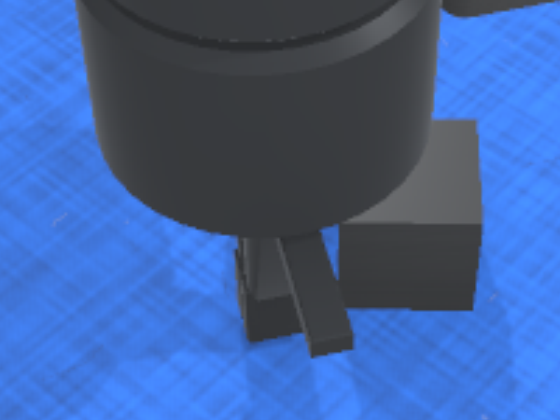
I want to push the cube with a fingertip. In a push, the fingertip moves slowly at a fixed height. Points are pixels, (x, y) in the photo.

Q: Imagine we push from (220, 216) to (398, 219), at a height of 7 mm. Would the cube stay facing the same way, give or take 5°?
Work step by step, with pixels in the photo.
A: In the photo, it goes mostly right.
The center of mass is at (406, 214). Projected to the push's height, it's at (405, 240).
The push's line passes above the center of mass.
Pushing right, above the center of mass, turns it clockwise.
Answer: No.
